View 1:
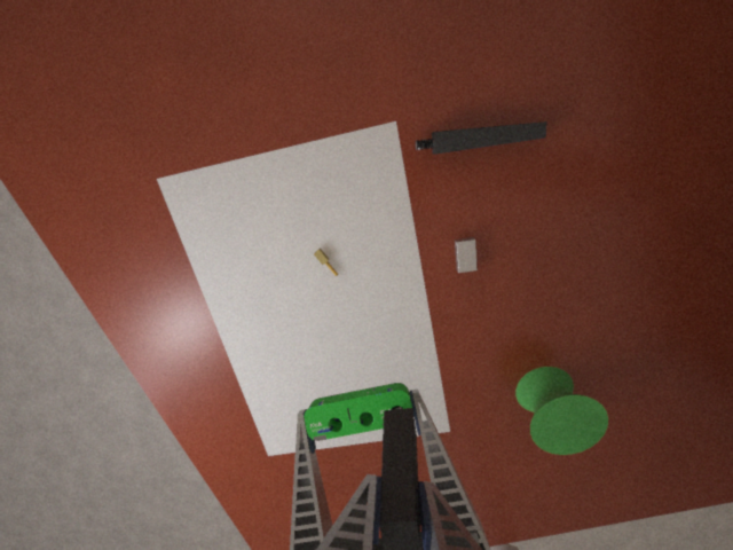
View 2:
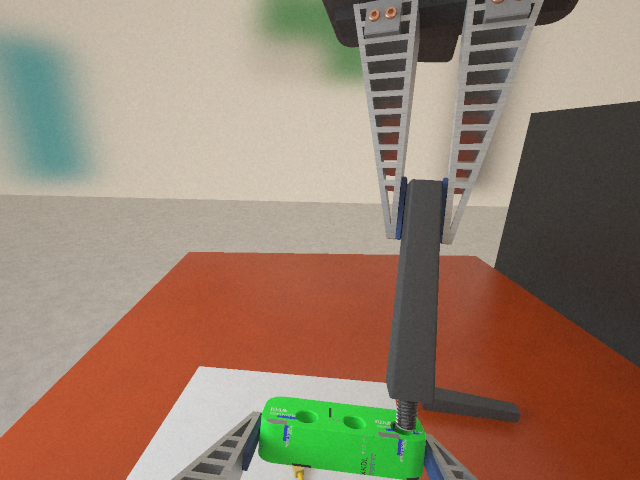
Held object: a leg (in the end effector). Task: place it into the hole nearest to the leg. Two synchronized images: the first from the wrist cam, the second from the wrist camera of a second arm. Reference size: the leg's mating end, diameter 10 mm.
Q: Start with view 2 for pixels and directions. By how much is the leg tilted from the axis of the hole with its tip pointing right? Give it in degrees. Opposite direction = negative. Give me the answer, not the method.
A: 1
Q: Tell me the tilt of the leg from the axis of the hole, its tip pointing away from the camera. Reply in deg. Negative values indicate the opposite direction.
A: 1
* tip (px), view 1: (399, 413)
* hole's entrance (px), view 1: (397, 413)
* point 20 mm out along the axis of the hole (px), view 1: (398, 424)
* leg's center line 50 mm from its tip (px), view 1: (400, 448)
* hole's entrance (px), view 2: (402, 427)
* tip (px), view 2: (405, 425)
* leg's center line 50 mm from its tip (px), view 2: (413, 323)
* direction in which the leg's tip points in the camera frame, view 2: [-0.08, 1.00, -0.02]
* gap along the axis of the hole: 1.3 mm
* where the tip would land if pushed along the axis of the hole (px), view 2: (405, 428)
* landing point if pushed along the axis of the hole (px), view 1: (399, 413)
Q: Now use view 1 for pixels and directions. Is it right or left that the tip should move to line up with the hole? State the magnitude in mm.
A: left, 1.6 mm
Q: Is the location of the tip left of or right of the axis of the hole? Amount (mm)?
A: right, 1.6 mm
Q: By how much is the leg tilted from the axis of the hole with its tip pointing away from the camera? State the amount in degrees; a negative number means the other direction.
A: 0
